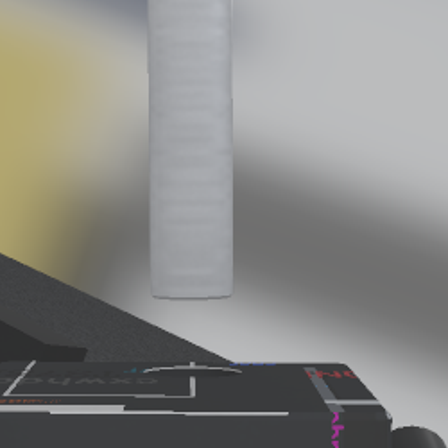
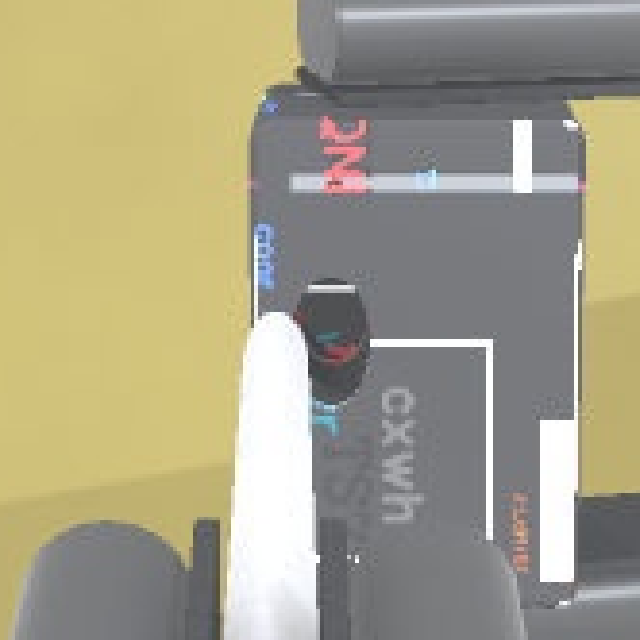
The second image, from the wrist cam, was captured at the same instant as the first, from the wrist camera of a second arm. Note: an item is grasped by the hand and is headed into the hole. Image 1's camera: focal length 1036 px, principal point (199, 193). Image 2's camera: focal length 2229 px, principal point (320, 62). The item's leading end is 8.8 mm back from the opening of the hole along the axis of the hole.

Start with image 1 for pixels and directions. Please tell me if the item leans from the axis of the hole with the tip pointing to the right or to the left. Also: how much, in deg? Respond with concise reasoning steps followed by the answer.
Tip at (191, 297)
30 mm back along its center line: (190, 63)
If it were straight, that would be at (193, 64)
The difference has a component of 3.3 px to the left
At about 7.79 px/mm, that's 3.3 / 7.79 = 0.4 mm
Its rear end leans asin(0.4 / 30) = 1° that way, so its tip points to the right
Final answer: 1° right

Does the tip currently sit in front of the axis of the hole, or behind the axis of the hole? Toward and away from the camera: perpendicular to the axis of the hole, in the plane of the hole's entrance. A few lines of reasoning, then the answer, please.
Image 1: tip at (191, 297), hole at (192, 371)
Image 2: tip at (275, 369), hole at (330, 342)
Let g be the gap along the axis, d the offset away from image 1's camera, and s the offset to the right in image 1
s ≈ -0.2 mm
In image 1 it looks 9.5 mm out along the axis: 0.98 g + 0.18 d = 9.5
In image 2 it looks -4.7 mm across the axis (right is positive): -1.0 d - 0.06 s = -4.7
Solving: g = 8.8 mm, d = 4.7 mm
Final answer: behind

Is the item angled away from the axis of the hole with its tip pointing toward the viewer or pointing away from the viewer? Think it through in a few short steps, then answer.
If it were straight, the item would be seen about 84° from end-on
It's seen about 81° from end-on
Its rear end leans 84 - 81 = 3° toward the viewer, so its tip points away from the viewer
Final answer: away
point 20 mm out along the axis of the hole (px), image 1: (193, 211)
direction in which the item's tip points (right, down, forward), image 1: [0.01, 1.00, 0.05]
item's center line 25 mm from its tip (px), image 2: (274, 463)
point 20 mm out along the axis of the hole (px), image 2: (326, 405)
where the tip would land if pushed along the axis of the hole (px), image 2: (280, 343)
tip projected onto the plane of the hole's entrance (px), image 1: (191, 365)
